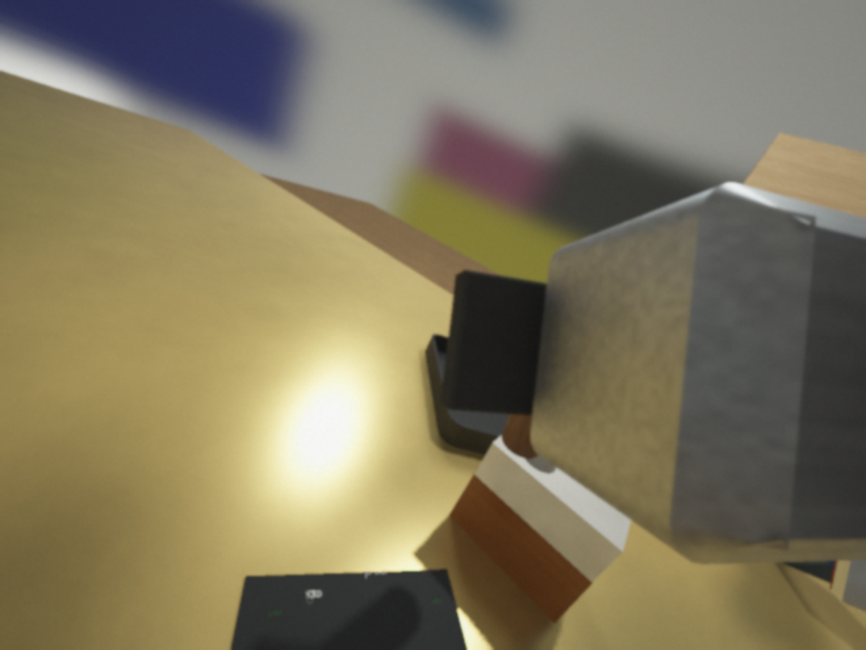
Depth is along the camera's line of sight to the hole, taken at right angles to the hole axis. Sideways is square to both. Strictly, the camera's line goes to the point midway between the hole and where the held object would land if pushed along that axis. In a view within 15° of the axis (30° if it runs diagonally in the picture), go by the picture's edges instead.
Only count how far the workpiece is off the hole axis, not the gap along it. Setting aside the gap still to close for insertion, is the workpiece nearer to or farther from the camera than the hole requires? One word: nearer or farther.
nearer
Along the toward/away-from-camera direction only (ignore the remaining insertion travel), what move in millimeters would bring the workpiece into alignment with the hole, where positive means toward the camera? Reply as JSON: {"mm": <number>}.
{"mm": -23}
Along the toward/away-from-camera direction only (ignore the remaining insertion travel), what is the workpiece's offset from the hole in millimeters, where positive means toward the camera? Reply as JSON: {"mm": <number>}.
{"mm": 23}
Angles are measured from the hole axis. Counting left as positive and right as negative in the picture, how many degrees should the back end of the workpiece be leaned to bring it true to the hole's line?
-6°
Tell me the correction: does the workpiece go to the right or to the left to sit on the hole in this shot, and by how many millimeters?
To the right, 10 millimeters
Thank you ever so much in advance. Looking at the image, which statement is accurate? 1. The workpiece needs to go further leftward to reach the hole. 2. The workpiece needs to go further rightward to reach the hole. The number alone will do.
2
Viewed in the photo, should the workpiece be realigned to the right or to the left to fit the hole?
Right
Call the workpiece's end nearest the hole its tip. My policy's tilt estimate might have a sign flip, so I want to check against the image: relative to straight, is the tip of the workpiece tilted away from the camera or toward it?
The tip is tilted away from the camera.
